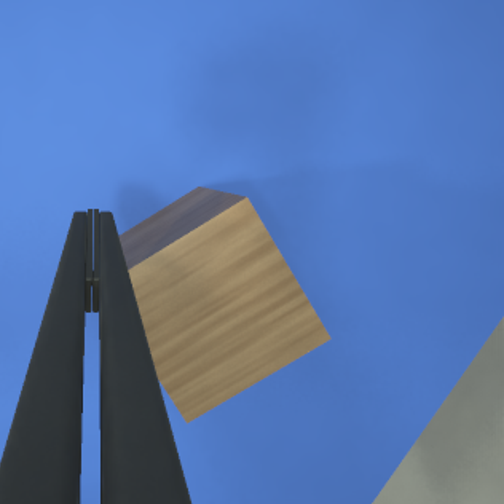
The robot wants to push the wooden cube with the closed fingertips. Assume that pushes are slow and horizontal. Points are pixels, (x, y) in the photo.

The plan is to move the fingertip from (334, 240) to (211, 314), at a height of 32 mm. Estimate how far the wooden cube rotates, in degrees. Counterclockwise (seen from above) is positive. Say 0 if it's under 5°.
-50
